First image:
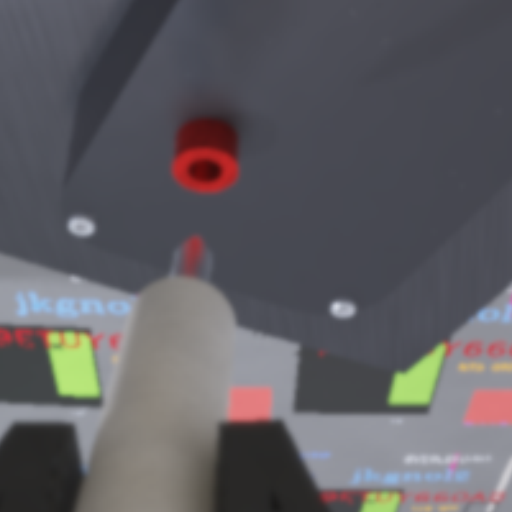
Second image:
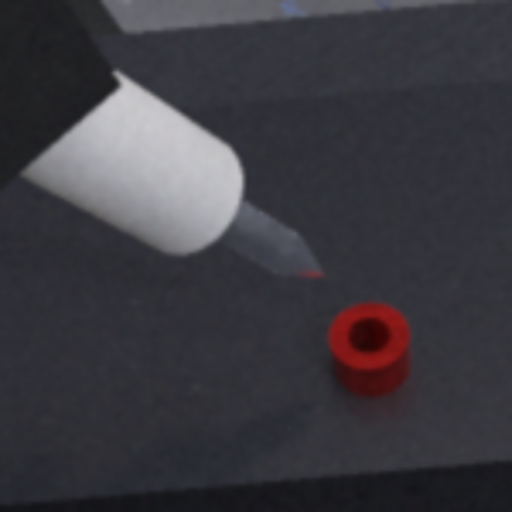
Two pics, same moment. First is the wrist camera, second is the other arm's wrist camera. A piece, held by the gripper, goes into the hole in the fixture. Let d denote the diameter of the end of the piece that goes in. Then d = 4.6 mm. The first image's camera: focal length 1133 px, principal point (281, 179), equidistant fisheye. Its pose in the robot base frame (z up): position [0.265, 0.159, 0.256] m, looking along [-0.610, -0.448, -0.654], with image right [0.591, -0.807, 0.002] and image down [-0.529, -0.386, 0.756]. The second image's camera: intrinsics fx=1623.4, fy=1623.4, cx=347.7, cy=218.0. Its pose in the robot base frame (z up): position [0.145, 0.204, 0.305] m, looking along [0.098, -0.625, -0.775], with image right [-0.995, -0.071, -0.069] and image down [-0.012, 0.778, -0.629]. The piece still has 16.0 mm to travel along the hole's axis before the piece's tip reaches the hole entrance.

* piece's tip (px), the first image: (197, 237)
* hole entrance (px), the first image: (205, 170)
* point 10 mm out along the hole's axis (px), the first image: (202, 226)
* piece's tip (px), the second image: (319, 274)
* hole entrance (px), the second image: (369, 335)
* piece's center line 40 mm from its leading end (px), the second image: (95, 139)
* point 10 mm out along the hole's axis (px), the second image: (363, 284)
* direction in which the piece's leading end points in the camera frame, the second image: [0.48, 0.32, 0.82]
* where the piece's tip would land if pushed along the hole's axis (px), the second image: (331, 357)
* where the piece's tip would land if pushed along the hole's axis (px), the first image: (202, 145)
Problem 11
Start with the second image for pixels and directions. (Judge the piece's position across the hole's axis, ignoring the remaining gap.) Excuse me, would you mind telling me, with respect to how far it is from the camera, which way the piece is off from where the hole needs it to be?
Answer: Too near the camera
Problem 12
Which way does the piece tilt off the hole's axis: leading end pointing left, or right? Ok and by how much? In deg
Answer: right, 26°
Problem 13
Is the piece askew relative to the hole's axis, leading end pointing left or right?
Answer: right
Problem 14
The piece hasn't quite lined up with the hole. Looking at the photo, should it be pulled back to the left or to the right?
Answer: It should be pulled back to the right.
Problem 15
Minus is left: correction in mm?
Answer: 4.7 mm
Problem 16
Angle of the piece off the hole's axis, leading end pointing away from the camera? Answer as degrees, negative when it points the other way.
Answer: 14
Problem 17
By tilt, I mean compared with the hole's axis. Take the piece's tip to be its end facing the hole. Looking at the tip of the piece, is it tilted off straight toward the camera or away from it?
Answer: Away
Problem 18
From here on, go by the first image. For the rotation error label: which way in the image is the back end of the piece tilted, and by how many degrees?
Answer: Left, 3°
